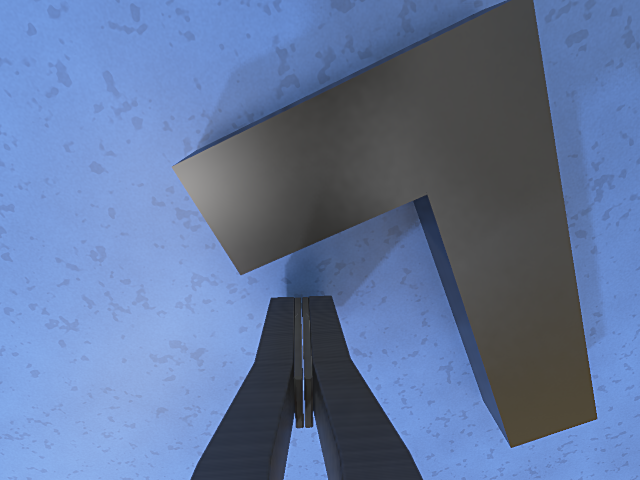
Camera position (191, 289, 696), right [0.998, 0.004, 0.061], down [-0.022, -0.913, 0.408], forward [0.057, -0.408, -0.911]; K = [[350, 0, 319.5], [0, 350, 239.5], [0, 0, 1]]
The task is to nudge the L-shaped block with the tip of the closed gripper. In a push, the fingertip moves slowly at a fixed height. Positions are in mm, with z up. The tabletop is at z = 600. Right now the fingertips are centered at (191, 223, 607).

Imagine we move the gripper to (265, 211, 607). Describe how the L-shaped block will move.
It slides, and turns counterclockwise by about 20° (seen from above).
